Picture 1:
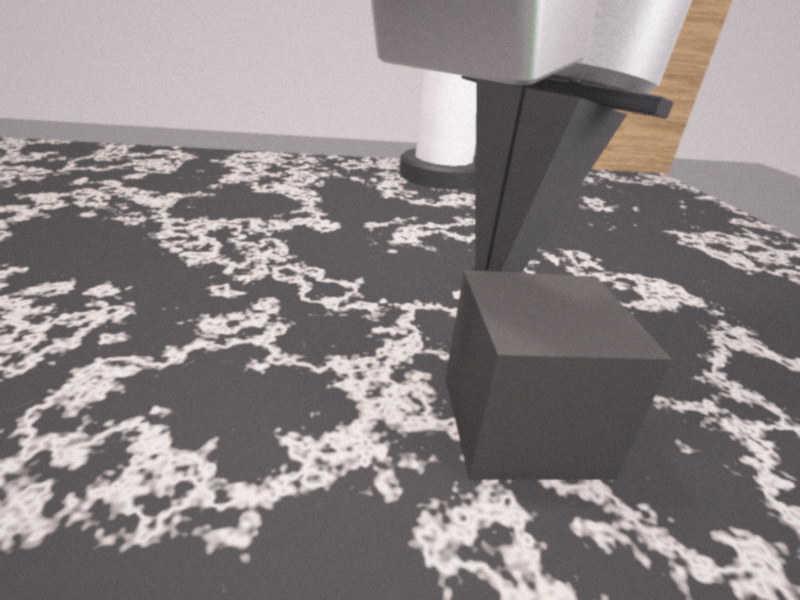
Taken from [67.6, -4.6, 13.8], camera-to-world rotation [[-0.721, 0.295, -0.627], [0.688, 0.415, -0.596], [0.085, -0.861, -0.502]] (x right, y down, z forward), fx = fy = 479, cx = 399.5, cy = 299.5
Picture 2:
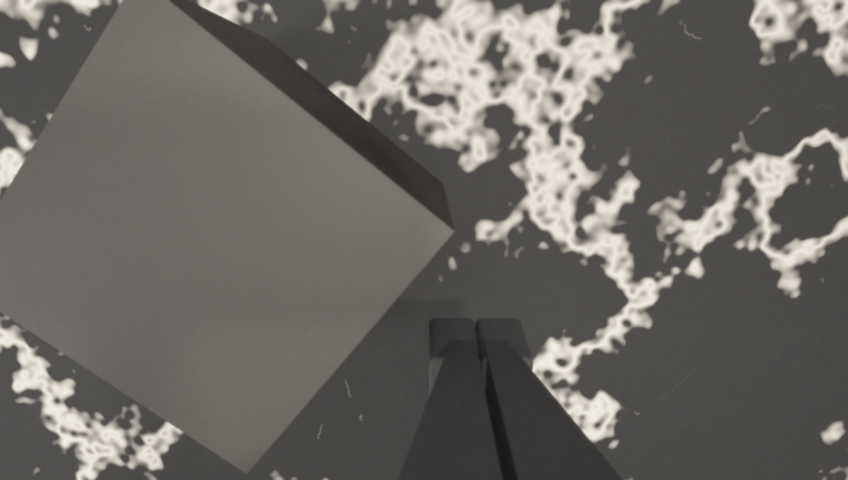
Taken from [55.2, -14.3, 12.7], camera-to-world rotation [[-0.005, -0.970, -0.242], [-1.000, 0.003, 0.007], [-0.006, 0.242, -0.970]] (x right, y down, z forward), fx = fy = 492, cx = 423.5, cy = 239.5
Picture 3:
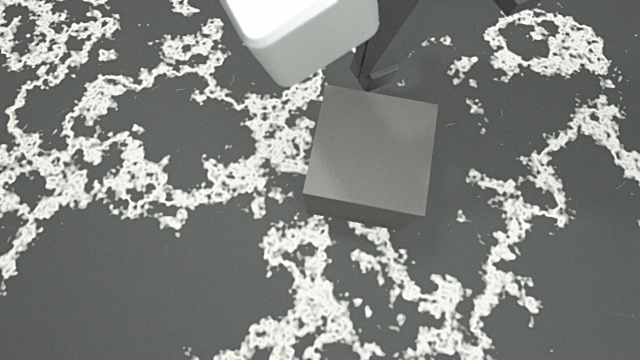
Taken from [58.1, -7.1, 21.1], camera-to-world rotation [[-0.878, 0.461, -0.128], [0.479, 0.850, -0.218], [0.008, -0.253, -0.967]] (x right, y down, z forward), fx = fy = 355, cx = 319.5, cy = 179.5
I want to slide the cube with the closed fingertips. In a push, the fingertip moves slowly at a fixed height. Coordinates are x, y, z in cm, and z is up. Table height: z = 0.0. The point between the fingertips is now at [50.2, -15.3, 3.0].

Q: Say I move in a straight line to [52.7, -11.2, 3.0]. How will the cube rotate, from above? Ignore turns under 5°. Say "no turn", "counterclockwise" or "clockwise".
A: no turn

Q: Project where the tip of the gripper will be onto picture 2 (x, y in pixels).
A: [276, 243]

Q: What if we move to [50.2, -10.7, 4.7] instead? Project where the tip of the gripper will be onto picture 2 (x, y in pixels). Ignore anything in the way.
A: [233, 397]
